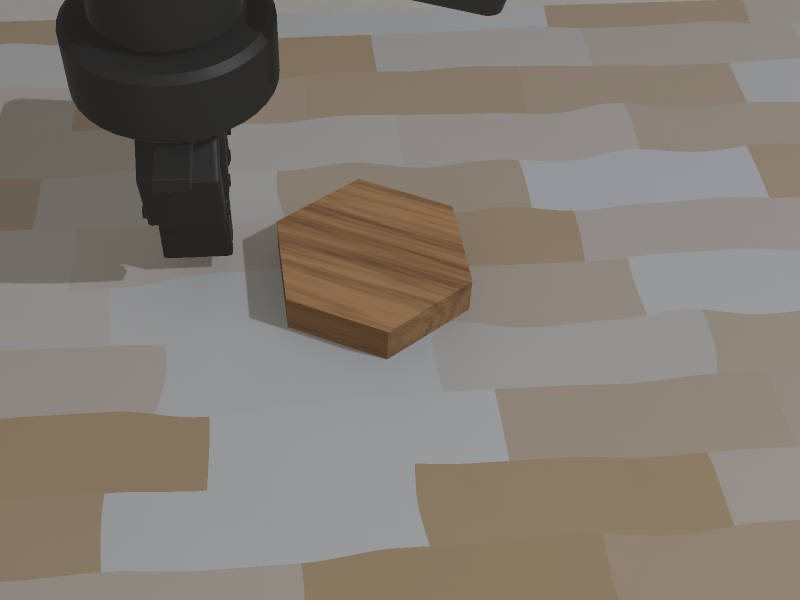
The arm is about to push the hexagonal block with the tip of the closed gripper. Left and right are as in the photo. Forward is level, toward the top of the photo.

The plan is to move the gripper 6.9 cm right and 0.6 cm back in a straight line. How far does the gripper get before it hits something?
About 1.9 cm
